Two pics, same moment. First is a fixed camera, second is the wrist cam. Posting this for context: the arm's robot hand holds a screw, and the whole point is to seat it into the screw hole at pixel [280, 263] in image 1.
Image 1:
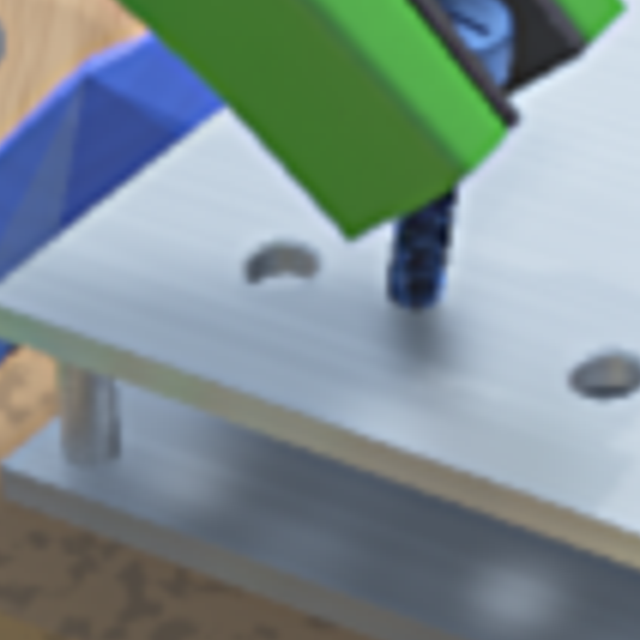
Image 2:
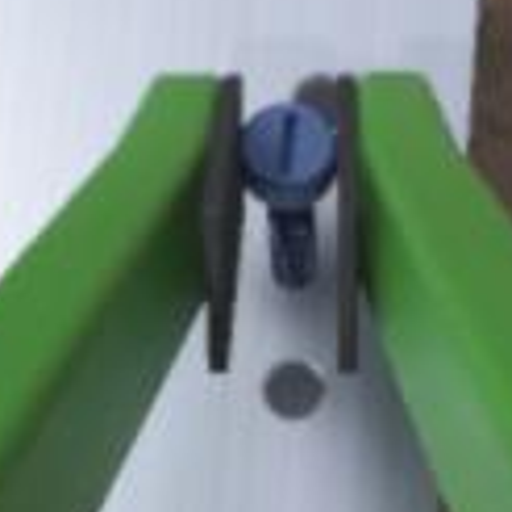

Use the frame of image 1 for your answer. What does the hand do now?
Swing the screw's rear end 9° left and 7° to the far side, pivoting on its tip. Shift the screw 1.08 cm left and 0.67 cm to the far side. Then push it straight in.
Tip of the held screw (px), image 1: (413, 292)
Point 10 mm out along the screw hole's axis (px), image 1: (272, 161)
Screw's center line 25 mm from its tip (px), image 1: (449, 52)
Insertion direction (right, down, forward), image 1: [0.01, 0.88, 0.48]
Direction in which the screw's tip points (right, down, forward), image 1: [-0.15, 0.81, 0.56]
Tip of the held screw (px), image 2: (294, 271)
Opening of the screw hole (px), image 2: (294, 388)
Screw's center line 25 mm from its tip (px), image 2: (288, 161)
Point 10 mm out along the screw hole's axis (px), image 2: (290, 372)
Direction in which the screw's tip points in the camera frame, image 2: [0.00, 0.46, 0.89]
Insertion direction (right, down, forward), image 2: [0.02, 0.28, 0.96]
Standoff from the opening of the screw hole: 0.06 cm
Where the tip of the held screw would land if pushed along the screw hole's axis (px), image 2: (294, 272)
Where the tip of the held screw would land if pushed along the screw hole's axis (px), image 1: (414, 298)
